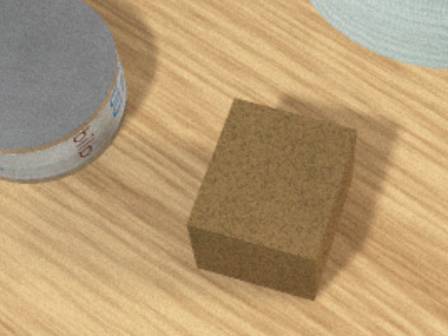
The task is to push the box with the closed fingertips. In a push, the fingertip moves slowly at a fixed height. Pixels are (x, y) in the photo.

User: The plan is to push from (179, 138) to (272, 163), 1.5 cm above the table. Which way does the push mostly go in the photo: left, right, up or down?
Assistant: right

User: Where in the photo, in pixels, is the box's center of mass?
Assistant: (274, 200)

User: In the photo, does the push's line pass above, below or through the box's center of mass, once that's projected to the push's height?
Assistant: Above it

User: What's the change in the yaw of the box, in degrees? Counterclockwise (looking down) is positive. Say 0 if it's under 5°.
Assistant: -37
